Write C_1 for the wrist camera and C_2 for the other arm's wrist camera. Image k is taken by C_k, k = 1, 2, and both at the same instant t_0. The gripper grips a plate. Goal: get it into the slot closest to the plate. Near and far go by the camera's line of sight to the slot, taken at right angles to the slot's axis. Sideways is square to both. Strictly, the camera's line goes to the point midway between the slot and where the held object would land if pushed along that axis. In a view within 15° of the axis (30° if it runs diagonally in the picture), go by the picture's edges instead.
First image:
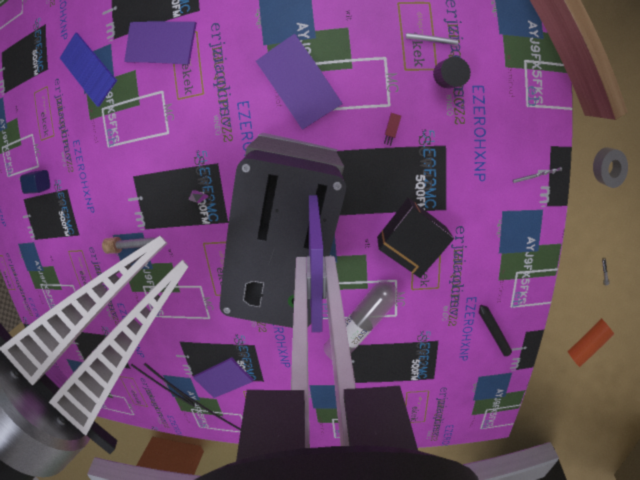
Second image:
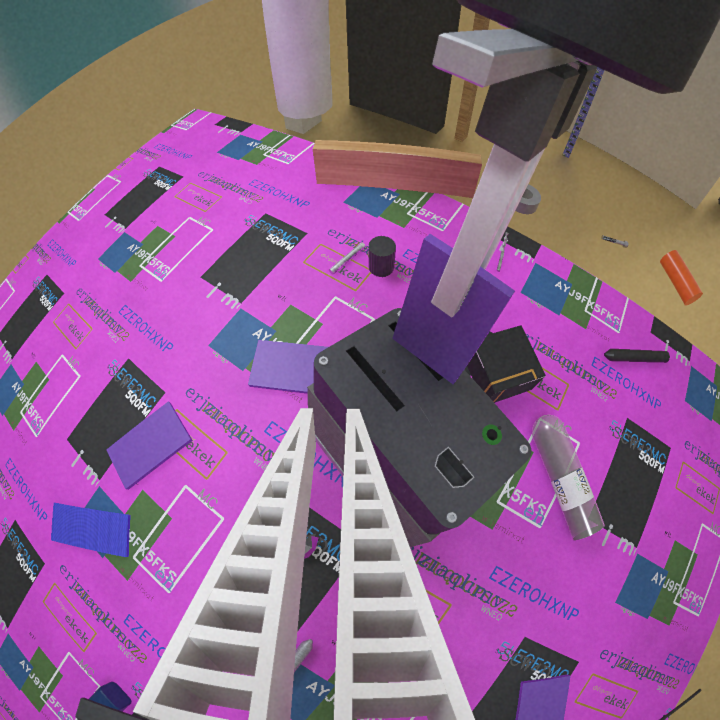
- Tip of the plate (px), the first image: [312, 228]
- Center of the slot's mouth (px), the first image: [315, 218]
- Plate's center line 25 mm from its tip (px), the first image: [314, 246]
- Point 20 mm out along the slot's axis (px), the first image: [316, 231]
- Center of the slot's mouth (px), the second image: [416, 350]
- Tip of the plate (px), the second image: [424, 358]
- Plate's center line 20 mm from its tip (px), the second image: [435, 337]
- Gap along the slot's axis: 0.1 mm
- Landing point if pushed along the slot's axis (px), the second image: [424, 358]
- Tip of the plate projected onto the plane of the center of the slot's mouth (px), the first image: [312, 228]

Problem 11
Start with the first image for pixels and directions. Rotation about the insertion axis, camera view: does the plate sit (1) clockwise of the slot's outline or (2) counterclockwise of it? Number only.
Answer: 2

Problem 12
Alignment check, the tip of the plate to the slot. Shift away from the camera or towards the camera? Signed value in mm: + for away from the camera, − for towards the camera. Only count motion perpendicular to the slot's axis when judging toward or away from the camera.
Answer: -6.1

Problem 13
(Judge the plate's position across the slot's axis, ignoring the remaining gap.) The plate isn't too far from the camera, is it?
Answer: Yes, it is.

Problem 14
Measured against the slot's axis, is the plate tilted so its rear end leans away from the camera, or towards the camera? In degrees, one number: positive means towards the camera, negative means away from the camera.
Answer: 0
